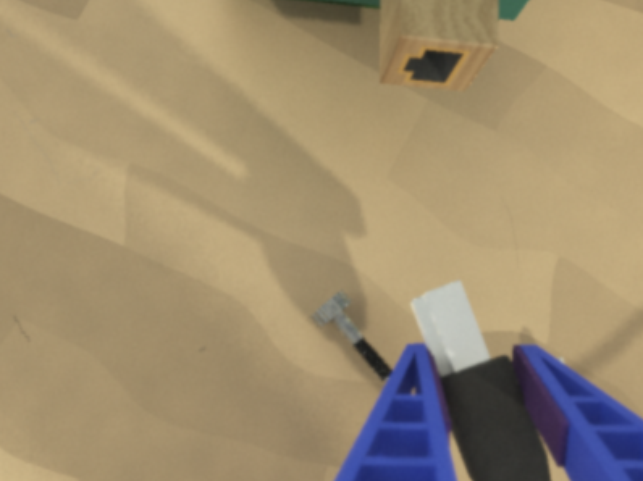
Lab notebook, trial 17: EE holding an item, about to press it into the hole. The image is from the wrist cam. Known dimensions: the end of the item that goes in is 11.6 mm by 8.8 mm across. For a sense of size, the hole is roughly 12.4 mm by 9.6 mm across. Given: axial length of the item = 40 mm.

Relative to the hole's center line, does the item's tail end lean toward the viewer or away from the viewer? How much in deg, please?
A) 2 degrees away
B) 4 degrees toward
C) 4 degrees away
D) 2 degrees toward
C

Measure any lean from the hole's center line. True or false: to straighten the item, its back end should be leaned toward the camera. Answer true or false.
true

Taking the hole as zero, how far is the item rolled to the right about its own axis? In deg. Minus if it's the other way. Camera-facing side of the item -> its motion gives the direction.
-11

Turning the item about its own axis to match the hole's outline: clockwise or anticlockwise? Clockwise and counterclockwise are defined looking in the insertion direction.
clockwise

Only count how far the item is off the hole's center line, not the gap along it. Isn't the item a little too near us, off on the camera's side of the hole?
Yes

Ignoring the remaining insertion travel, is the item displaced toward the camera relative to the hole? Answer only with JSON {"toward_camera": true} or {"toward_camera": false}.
{"toward_camera": true}

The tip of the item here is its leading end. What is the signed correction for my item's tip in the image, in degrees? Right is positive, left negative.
21°

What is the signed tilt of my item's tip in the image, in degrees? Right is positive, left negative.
-21°

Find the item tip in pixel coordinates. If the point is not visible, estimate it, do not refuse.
(439, 290)

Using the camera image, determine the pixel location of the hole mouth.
(435, 66)

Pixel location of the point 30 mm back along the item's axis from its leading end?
(498, 445)

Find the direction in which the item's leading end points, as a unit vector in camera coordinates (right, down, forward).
[-0.35, -0.93, 0.04]

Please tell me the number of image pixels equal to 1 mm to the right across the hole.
5.2

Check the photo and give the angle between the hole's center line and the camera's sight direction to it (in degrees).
64 degrees

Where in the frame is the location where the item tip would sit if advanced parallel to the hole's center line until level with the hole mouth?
(440, 55)
